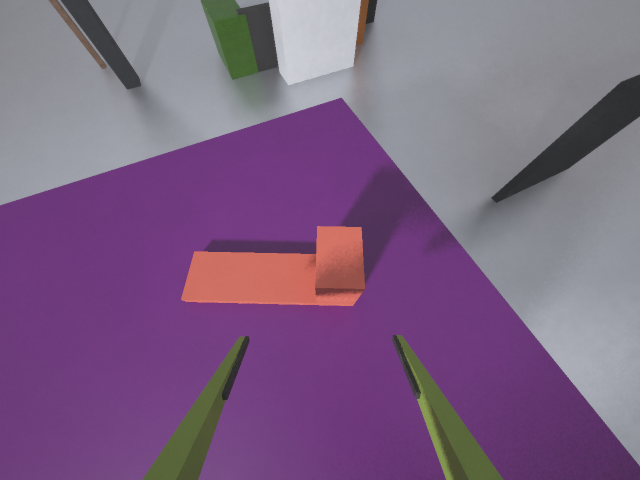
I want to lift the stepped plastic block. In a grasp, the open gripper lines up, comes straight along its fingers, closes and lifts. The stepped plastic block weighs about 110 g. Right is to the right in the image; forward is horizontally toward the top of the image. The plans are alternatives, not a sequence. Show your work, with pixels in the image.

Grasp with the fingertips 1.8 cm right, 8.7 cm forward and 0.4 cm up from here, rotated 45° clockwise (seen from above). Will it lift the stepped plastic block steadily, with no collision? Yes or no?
Open fingertips: (304, 181) and (389, 251)
Their height above the table: 5.1 cm
Way in: clear.
The fingers overlap it by 1.7 cm from their tips.
They meet a corner or a slope.
That's too steep for friction to hold.
Answer: No

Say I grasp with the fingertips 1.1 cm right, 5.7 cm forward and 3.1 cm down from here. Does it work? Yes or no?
Open fingertips: (281, 266) and (386, 265)
Their height above the table: 1.6 cm
Way in: clear.
The fingers overlap it by 4.5 cm from their tips.
Width at the pads: 3.0 cm
Once gripped, the pads press on it head-on.
Weight: about 110 g
Center of mass: (304, 273)
The pads can hold that.
Answer: Yes

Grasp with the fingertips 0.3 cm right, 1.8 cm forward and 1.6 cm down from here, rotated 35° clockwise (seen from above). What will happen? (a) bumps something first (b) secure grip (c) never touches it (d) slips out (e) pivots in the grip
Open fingertips: (276, 277) and (379, 350)
Their height above the table: 3.1 cm
Way in: clear.
Between the pads: nothing. They close 0.5 cm to the side of it.
Answer: c

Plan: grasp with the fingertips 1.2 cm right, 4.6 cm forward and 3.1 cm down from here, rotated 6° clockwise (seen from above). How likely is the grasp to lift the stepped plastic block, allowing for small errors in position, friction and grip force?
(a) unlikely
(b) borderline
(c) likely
Open fingertips: (282, 273) and (388, 283)
Their height above the table: 1.6 cm
Way in: clear.
The fingers overlap it by 3.0 cm from their tips.
Width at the pads: 3.1 cm
Once gripped, the pads press on it head-on.
Weight: about 110 g
Center of mass: (304, 273)
The pads can hold that.
Answer: c

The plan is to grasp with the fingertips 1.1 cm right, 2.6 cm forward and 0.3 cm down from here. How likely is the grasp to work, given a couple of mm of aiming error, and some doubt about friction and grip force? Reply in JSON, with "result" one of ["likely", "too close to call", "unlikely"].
Open fingertips: (272, 296) and (401, 295)
Their height above the table: 4.4 cm
Way in: clear.
The fingers overlap it by 0.1 cm from their tips.
They only catch its edge, so the first finger pushes it aside.
Answer: {"result": "unlikely"}
